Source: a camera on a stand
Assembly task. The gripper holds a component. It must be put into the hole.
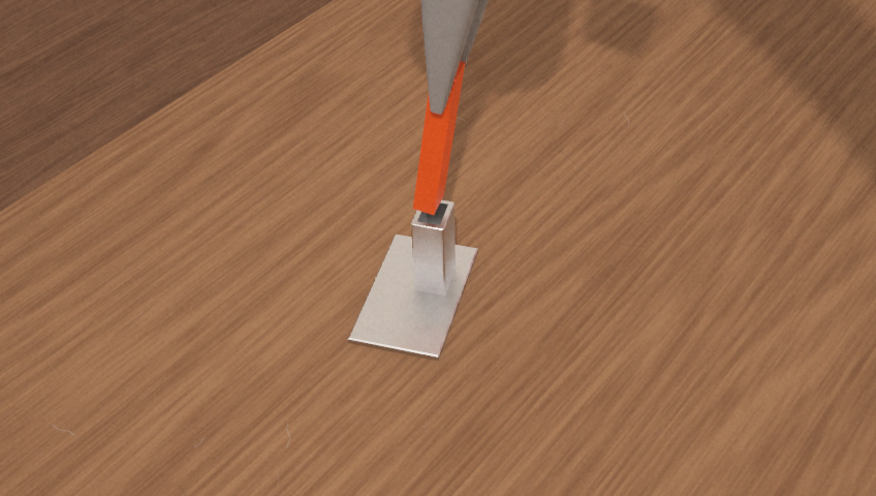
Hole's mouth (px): (432, 212)
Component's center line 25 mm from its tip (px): (434, 161)
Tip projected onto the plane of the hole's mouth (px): (428, 214)
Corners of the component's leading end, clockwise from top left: (423, 188), (443, 195), (433, 215), (412, 208)
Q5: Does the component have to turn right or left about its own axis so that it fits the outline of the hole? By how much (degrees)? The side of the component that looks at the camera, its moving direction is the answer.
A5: 3° right
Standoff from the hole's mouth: 7.4 mm
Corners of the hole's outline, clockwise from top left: (426, 200), (448, 204), (439, 225), (417, 221)
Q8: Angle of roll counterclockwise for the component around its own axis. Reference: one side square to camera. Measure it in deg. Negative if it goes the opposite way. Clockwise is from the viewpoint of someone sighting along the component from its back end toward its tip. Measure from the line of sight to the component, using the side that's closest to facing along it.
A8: -13
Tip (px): (428, 202)
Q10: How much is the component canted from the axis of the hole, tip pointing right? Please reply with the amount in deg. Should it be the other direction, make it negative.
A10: -8
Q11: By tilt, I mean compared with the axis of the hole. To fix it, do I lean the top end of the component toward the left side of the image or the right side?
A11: Left side
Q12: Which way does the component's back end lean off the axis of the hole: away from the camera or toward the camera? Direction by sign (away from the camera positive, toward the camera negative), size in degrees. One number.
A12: -3
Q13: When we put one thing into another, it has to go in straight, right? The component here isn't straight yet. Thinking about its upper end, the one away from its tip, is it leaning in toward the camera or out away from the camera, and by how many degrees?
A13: In toward the camera, 3 degrees.
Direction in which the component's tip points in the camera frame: [-0.11, 0.69, 0.72]
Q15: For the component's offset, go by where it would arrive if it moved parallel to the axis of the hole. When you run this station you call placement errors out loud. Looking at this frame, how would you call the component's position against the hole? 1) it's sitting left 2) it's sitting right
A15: 1
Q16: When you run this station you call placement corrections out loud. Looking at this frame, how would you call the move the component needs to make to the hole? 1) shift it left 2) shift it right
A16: 2
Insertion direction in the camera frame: [0.03, 0.73, 0.68]
